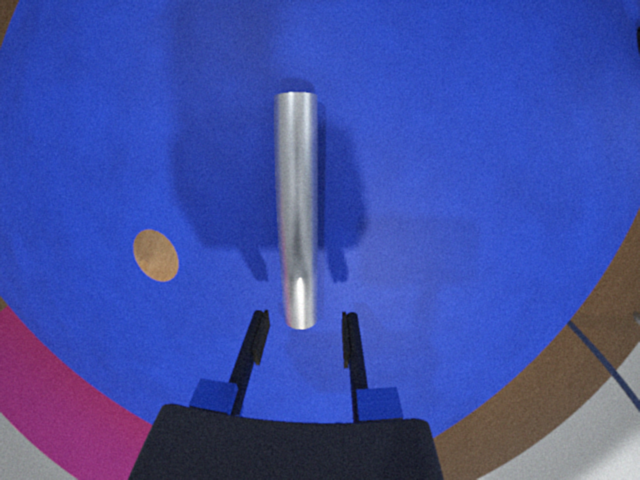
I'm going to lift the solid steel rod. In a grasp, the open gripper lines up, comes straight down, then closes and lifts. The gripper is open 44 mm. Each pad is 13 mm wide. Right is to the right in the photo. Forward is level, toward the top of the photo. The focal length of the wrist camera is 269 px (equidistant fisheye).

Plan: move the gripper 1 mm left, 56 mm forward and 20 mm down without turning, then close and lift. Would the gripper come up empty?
No.

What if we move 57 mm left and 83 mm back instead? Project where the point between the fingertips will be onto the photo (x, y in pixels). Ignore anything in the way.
(240, 391)

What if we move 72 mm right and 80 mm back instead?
(398, 392)

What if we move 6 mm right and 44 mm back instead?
(316, 366)

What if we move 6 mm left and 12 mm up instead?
(293, 331)

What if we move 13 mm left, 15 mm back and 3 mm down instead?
(285, 332)

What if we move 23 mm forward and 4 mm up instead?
(303, 290)
